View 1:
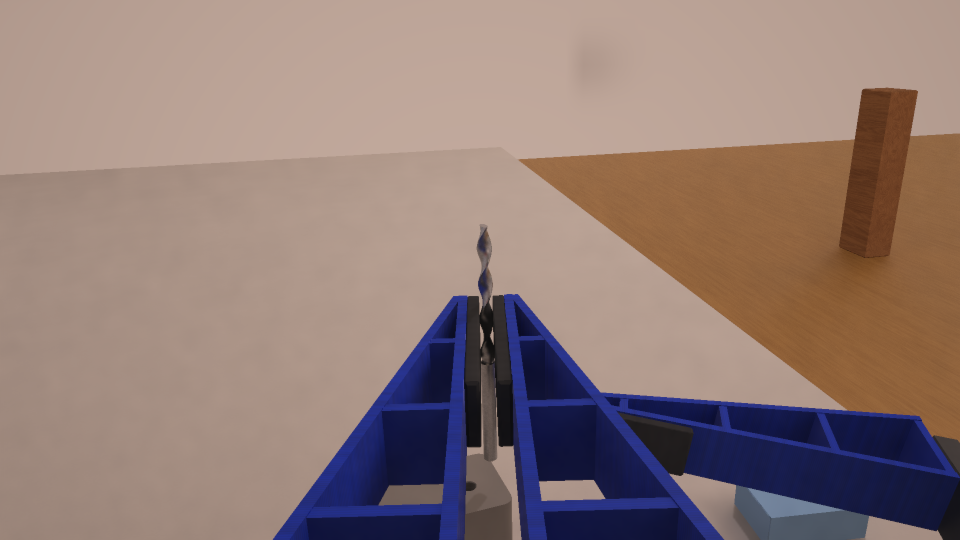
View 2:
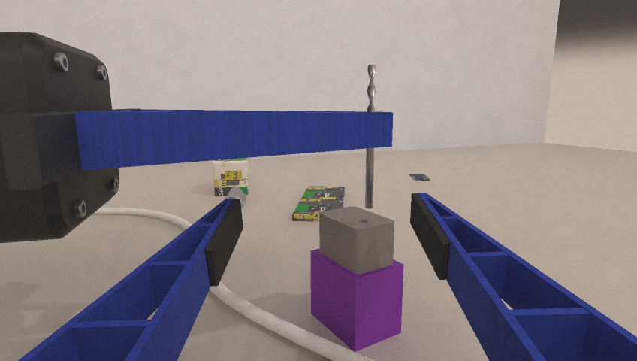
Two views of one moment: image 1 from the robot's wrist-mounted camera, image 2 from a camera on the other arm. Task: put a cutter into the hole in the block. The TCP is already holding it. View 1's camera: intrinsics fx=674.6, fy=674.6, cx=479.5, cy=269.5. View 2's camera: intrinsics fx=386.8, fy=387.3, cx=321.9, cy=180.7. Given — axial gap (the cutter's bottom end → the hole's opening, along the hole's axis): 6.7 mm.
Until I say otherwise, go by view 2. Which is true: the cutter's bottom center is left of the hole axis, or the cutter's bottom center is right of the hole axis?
right
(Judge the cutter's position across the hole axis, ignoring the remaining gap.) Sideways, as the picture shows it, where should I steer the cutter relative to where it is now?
Further left
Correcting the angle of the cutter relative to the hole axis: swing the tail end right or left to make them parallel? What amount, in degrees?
0 degrees
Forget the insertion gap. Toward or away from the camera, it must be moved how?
Away from the camera
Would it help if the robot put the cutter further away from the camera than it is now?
Yes
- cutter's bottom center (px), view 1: [490, 458]
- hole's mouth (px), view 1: [468, 486]
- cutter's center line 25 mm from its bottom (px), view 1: [487, 354]
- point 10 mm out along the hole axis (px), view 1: [466, 447]
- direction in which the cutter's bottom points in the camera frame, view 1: [0.03, 0.95, 0.32]
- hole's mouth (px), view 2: [363, 221]
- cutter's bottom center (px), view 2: [368, 207]
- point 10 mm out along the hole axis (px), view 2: [363, 196]
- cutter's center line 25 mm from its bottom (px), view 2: [370, 142]
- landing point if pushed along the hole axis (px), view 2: [368, 224]
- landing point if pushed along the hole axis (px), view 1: [491, 484]
